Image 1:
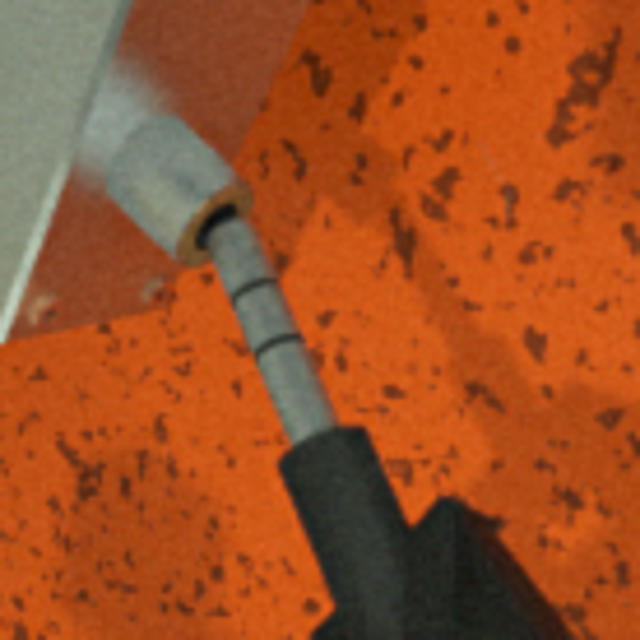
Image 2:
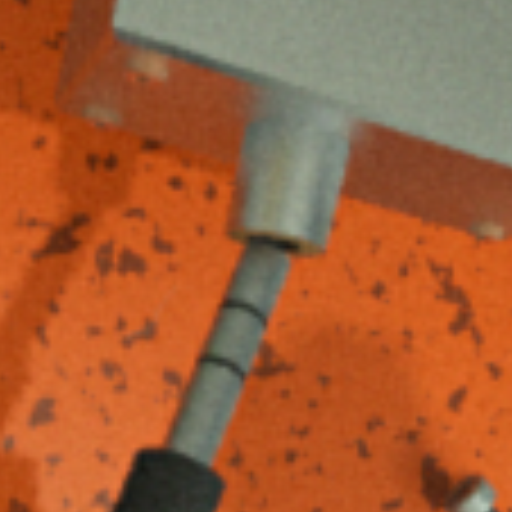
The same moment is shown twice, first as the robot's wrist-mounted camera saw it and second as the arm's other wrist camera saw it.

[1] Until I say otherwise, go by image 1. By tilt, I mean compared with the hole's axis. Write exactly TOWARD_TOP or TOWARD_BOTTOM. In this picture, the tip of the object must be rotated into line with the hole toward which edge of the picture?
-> TOWARD_BOTTOM
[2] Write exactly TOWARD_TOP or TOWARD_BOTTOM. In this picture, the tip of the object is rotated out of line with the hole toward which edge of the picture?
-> TOWARD_TOP
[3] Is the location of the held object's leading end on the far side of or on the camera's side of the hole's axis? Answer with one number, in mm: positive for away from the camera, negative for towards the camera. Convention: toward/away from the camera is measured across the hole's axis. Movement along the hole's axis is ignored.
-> 1
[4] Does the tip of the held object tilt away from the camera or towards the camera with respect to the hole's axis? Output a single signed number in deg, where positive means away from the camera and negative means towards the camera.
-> 7
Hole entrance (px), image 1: [216, 226]
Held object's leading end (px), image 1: [228, 230]
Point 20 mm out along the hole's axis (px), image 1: [333, 337]
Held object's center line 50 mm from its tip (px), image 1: [390, 607]
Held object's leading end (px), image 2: [268, 252]
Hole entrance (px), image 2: [274, 243]
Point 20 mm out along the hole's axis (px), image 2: [237, 408]
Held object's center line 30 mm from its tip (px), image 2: [180, 470]
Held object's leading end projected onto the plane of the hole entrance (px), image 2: [270, 244]
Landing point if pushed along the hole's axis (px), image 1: [222, 225]
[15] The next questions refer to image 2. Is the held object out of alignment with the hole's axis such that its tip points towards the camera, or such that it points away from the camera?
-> Away
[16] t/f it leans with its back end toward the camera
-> true
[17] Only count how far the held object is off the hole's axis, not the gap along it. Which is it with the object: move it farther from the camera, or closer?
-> Move it closer to the camera, 1 mm.
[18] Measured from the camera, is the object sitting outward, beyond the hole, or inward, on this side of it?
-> Outward
